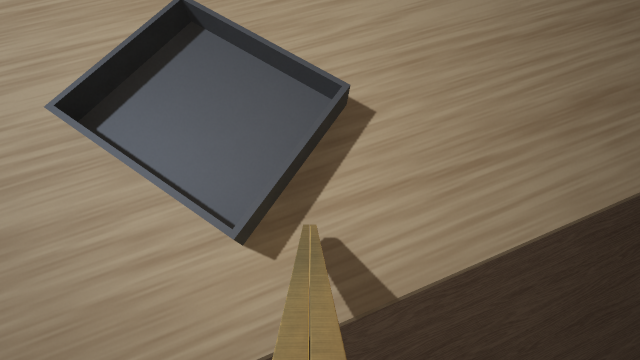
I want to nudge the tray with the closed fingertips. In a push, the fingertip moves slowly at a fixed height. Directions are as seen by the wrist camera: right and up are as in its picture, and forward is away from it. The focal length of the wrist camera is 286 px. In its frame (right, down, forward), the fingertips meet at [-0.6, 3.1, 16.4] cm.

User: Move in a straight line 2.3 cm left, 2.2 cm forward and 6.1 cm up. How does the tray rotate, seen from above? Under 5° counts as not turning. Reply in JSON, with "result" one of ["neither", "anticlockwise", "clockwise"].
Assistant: {"result": "anticlockwise"}

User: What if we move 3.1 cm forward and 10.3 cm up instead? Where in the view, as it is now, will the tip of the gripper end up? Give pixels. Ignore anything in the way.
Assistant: [311, 74]
